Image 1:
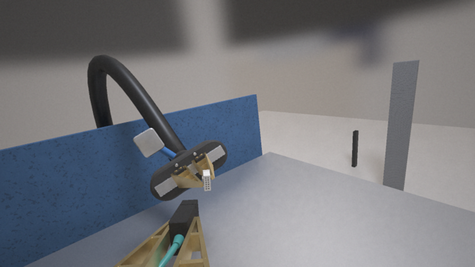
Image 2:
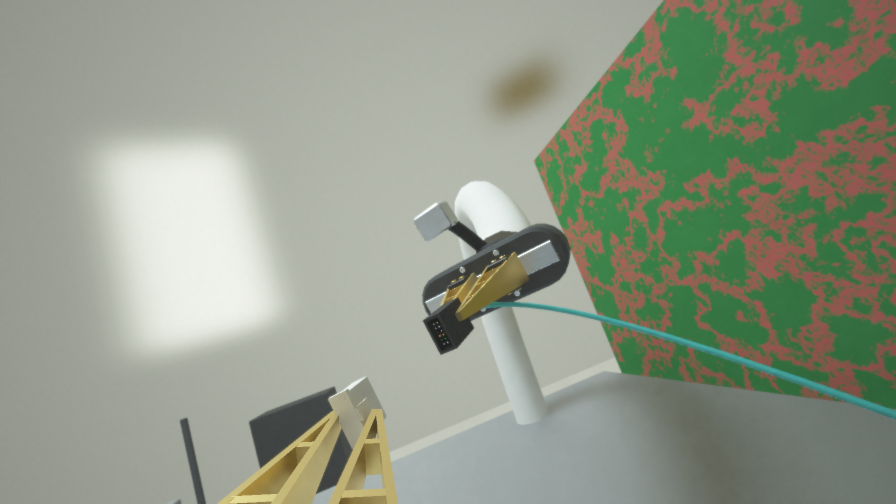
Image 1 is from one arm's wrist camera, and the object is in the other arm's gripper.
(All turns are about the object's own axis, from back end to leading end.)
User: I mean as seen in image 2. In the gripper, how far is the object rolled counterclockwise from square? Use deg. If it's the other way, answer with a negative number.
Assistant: 26
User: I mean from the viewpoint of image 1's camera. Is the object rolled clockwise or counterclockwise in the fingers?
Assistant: clockwise
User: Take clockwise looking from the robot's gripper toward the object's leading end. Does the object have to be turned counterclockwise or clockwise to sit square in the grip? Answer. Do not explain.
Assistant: clockwise
